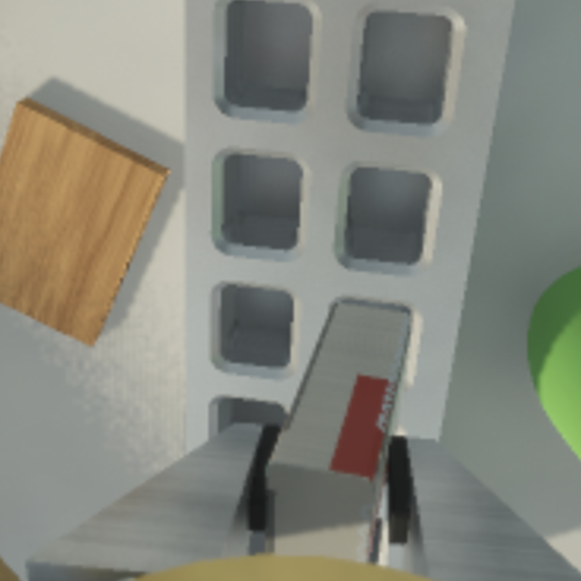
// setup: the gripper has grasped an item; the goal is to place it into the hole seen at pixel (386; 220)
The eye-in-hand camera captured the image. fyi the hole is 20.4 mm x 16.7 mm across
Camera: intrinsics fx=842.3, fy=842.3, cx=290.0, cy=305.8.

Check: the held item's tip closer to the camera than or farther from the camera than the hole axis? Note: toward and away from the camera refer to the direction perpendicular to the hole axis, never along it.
Farther
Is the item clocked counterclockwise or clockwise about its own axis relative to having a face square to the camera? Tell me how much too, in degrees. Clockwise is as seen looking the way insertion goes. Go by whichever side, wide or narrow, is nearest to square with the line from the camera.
Counterclockwise, 9°
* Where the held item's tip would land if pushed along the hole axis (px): (378, 273)
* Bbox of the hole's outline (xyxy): [341, 168, 434, 269]
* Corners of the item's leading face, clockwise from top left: (330, 301), (413, 313), (403, 399), (325, 386)
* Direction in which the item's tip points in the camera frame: [0.24, -0.49, 0.84]
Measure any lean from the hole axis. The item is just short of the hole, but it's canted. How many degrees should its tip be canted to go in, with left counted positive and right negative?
+5°
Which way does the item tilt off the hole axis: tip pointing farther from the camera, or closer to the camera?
Closer
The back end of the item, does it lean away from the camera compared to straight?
Yes
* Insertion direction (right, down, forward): [0.15, -0.46, 0.87]
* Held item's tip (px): (367, 351)
